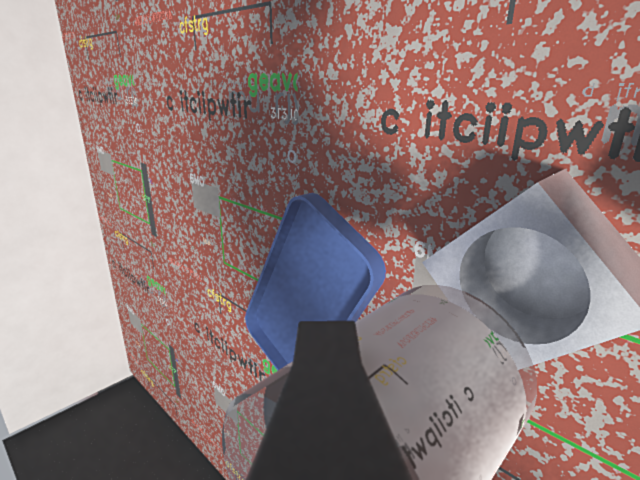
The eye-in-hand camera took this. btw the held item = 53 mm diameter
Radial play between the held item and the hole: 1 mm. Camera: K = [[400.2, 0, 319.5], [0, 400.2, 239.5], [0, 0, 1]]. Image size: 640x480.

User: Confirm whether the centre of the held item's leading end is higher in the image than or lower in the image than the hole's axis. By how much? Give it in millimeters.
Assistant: Lower, 0.5 mm
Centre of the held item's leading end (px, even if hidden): (452, 358)
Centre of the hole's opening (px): (517, 286)
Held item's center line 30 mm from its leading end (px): (402, 407)
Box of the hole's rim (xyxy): [459, 227, 590, 344]
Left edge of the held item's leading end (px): (391, 329)
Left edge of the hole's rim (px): (459, 268)
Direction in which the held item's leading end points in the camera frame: [0.69, -0.26, 0.67]
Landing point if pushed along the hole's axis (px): (522, 289)
